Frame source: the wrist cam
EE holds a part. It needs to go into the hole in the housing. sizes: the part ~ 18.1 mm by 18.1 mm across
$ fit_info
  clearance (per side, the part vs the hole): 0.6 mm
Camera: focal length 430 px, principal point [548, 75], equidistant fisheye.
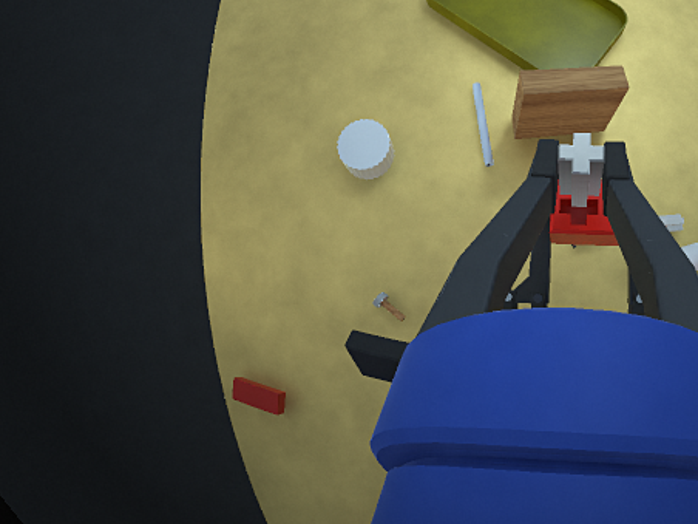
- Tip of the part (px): [579, 189]
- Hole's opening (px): [579, 206]
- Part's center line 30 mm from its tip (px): [581, 162]
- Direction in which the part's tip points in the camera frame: [0.05, 0.60, 0.80]
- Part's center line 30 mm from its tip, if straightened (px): [580, 162]
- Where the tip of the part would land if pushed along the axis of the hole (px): [579, 199]
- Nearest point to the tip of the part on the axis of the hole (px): [579, 196]
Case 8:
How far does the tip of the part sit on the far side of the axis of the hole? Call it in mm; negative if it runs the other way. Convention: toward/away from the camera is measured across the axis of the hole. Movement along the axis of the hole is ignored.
4
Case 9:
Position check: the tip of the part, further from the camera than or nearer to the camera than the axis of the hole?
Further
